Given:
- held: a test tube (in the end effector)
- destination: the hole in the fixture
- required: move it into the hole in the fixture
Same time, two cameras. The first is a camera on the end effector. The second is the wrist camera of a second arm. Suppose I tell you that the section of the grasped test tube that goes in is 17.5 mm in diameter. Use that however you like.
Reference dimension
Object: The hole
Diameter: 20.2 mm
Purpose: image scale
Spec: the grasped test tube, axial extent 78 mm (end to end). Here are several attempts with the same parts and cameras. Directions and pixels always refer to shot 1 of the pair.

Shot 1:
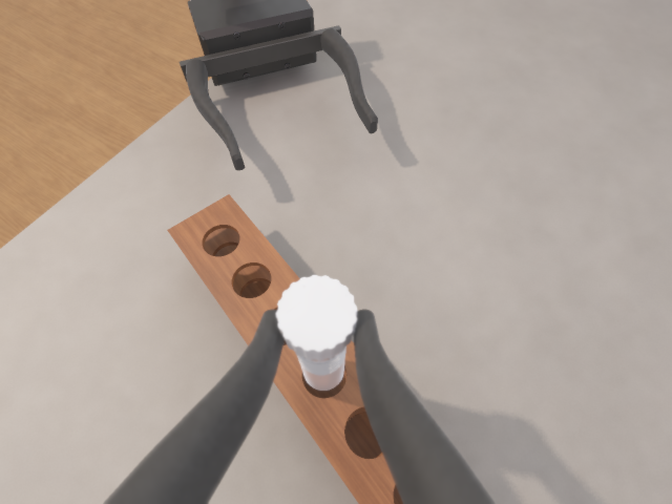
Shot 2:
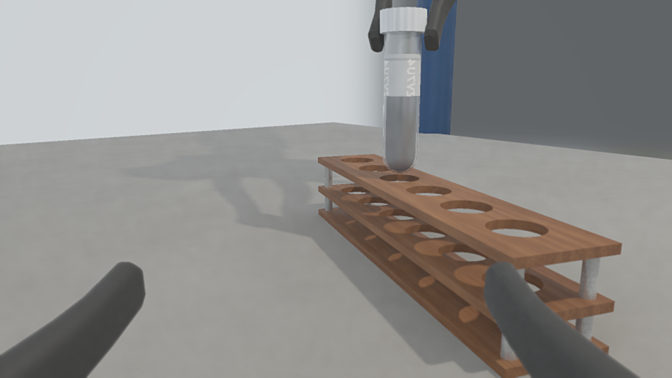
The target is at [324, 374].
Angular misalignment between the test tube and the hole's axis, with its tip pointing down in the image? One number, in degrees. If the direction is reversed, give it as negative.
0

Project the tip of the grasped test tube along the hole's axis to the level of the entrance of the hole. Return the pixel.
[324, 374]

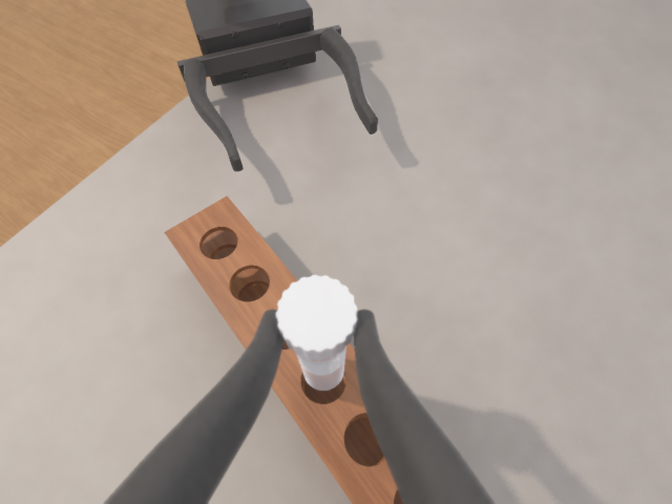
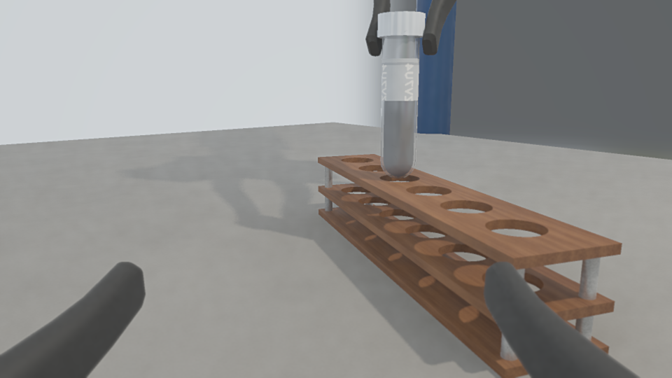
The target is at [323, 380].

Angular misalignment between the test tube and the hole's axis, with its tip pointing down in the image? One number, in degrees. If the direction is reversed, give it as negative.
0

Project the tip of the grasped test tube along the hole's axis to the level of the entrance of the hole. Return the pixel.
[324, 373]

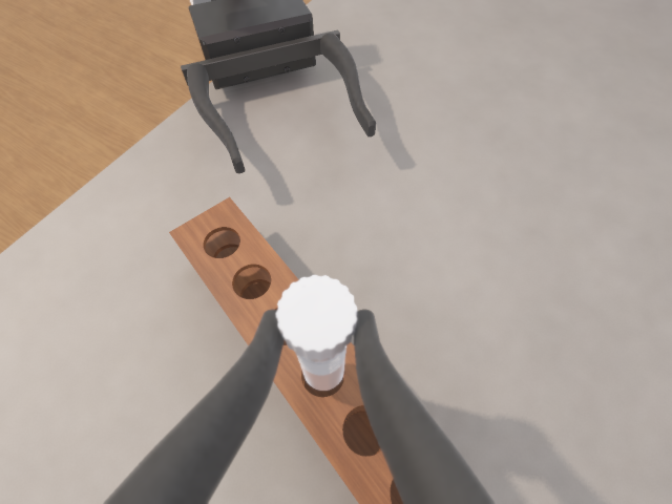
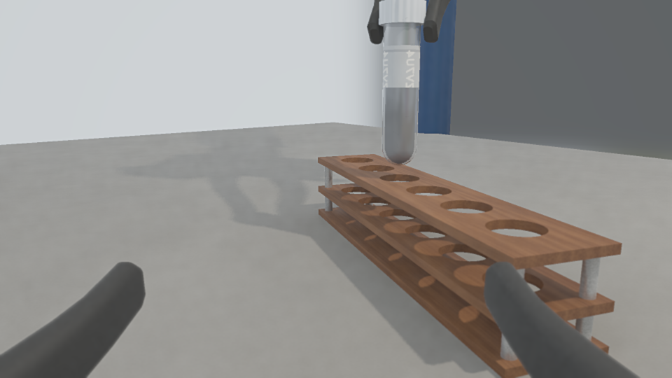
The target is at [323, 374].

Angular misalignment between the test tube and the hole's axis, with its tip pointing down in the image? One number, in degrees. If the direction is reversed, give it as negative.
0

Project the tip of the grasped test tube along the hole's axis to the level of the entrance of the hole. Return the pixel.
[324, 376]

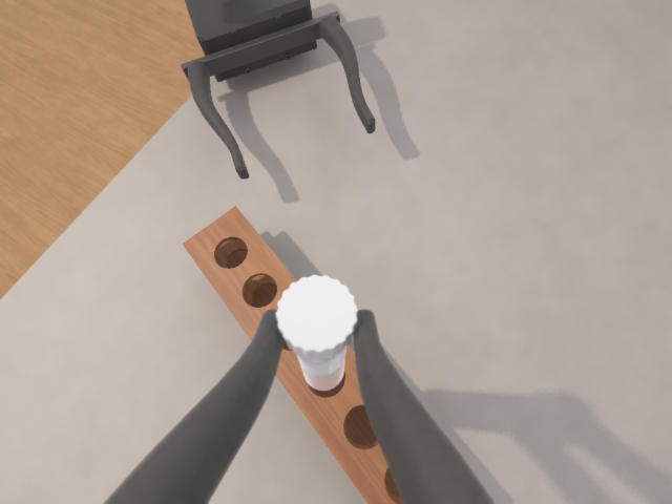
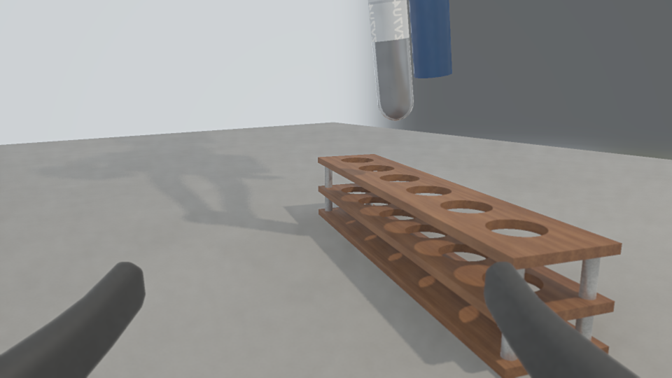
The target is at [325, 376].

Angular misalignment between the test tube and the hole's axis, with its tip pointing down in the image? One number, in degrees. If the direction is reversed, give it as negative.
8

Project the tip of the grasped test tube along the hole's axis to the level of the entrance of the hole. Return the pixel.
[329, 377]

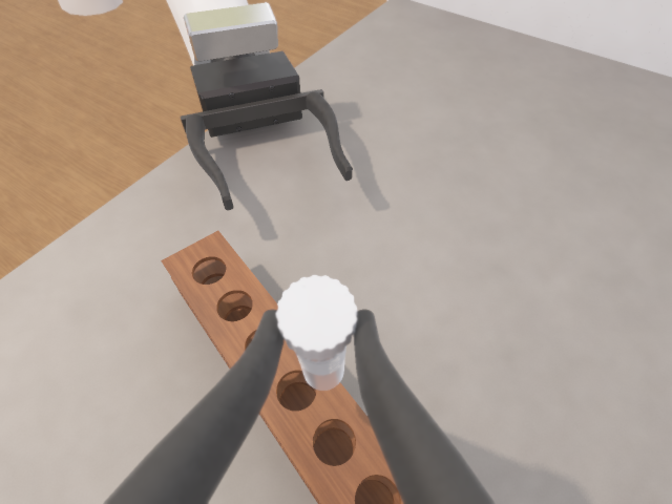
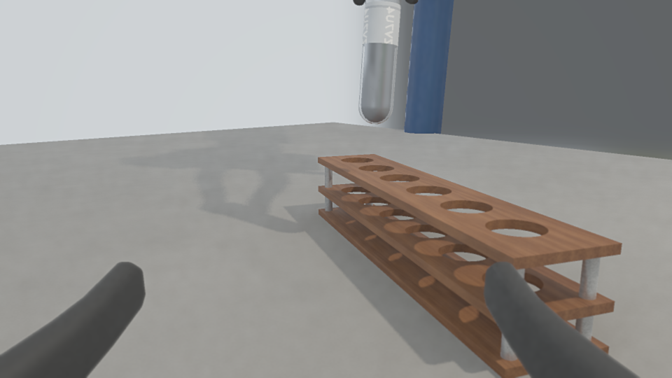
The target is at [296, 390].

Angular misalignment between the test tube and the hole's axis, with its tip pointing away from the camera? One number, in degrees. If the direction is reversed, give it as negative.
7

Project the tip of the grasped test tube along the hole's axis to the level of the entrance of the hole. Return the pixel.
[324, 391]
